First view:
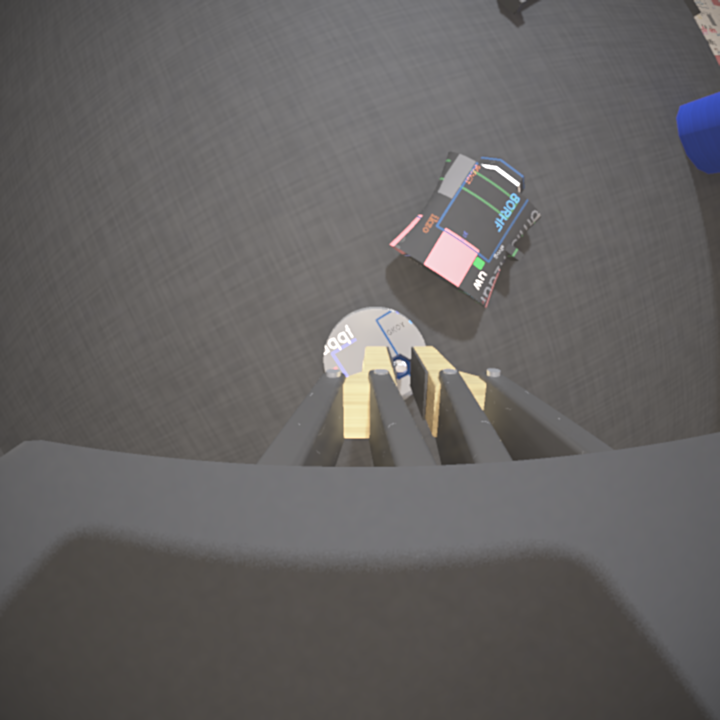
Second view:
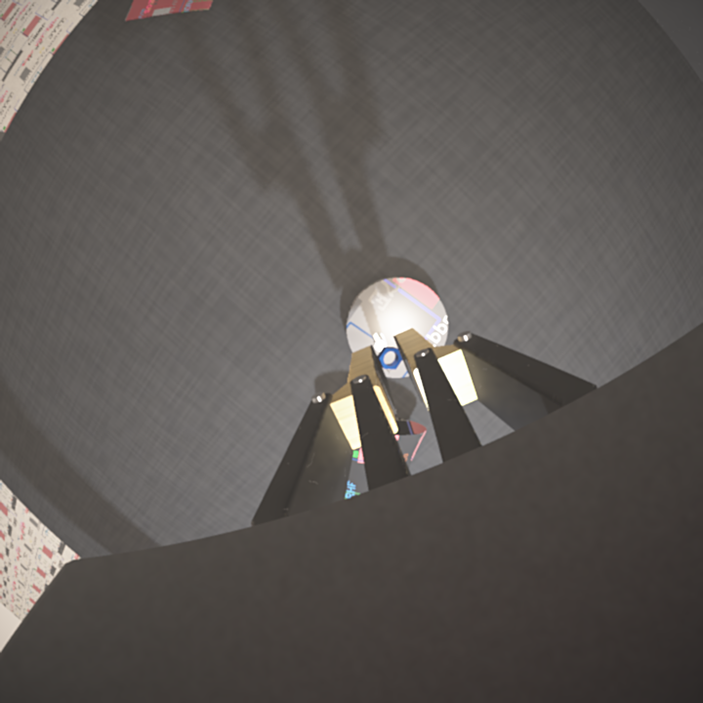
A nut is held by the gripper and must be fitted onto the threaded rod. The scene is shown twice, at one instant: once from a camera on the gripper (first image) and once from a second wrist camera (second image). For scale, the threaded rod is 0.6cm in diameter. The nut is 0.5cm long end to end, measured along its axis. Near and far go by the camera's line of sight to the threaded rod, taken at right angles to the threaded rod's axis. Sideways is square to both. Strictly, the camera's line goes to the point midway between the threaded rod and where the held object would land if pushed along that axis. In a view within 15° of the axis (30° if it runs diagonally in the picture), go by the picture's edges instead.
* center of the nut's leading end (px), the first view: [400, 364]
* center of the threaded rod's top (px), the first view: [401, 369]
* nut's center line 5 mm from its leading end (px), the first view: [398, 367]
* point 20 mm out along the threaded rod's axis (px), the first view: [406, 383]
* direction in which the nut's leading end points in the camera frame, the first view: [0.20, -0.25, 0.95]
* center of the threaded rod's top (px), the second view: [380, 345]
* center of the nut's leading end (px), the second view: [388, 356]
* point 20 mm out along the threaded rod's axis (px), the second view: [384, 357]
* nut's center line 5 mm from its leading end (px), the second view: [391, 358]
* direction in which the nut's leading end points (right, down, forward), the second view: [-0.19, -0.19, 0.96]
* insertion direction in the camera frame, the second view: [0.00, -0.26, 0.96]
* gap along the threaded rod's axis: 0.0069 m
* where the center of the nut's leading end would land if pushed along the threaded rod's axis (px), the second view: [386, 352]
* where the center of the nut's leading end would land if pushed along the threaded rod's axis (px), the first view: [398, 360]
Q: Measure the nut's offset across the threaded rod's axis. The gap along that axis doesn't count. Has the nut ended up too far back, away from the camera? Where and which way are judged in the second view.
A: Yes
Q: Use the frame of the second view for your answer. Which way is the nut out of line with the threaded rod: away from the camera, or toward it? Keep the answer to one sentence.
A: It is out of line away from the camera.
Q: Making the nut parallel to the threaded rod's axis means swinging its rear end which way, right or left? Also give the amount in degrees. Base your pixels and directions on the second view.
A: left, 12°
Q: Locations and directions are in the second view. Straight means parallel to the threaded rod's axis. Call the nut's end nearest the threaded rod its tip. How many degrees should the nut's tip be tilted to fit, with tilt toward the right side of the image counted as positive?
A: 12°
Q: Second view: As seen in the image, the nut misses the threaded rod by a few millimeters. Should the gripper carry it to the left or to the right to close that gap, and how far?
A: To the left, 1.7 mm
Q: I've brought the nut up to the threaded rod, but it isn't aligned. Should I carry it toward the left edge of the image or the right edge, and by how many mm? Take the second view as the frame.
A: The left edge, 1.7 mm
